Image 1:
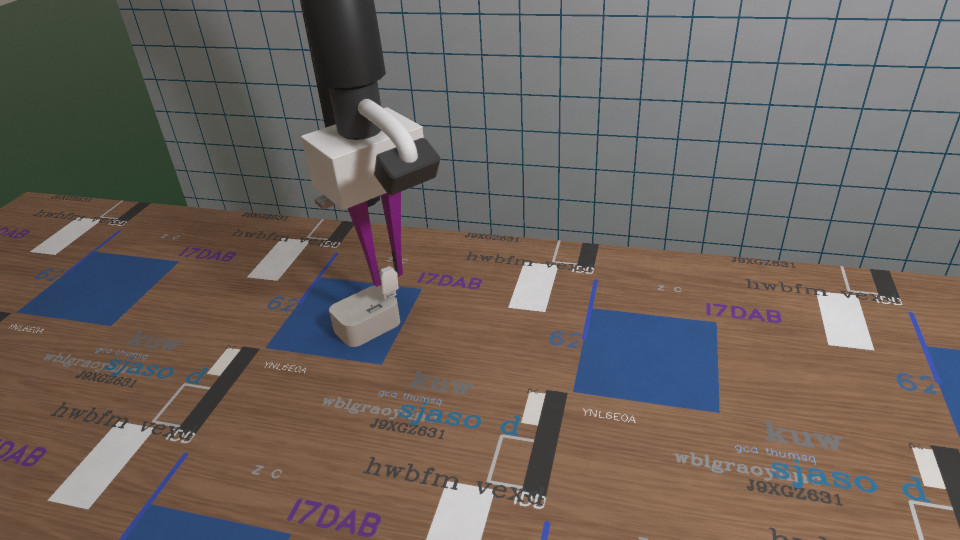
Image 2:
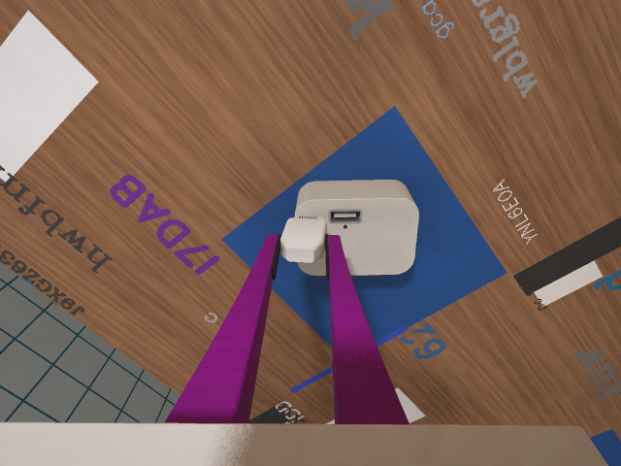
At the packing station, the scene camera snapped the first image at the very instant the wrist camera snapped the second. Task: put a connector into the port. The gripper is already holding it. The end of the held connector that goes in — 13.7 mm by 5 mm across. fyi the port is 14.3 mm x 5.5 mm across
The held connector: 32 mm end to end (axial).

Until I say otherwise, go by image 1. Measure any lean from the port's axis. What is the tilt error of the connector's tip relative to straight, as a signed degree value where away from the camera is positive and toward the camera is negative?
-2.4°
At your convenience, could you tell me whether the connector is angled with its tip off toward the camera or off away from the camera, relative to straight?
Toward
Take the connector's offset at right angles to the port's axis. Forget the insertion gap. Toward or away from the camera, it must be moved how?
Toward the camera
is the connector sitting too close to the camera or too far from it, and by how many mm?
too far from the camera, 6.9 mm
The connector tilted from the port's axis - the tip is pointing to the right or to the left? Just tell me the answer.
left
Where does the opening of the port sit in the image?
[374, 308]
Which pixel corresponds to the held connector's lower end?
[389, 296]
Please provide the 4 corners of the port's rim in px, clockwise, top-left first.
[366, 310], [379, 304], [382, 306], [369, 312]
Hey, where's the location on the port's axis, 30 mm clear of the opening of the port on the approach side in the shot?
[370, 284]
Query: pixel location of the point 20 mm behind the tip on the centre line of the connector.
[387, 279]
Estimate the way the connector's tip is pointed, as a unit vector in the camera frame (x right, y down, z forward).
[0.00, 0.85, 0.53]
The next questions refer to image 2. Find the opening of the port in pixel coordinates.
[345, 216]
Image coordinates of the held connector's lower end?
[308, 220]
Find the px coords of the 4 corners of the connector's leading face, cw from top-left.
[294, 215], [323, 216], [323, 226], [295, 224]
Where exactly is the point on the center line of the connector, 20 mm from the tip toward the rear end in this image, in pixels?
[303, 240]
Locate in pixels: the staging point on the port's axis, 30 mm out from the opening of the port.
[348, 245]
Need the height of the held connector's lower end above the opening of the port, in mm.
6.3
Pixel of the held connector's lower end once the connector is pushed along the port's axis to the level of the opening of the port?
[309, 215]
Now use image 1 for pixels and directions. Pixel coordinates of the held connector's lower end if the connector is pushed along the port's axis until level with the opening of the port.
[390, 301]
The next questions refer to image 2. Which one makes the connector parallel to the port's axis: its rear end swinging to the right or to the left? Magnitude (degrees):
4.3° right
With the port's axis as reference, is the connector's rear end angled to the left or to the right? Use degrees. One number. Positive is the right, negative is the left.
-4.3
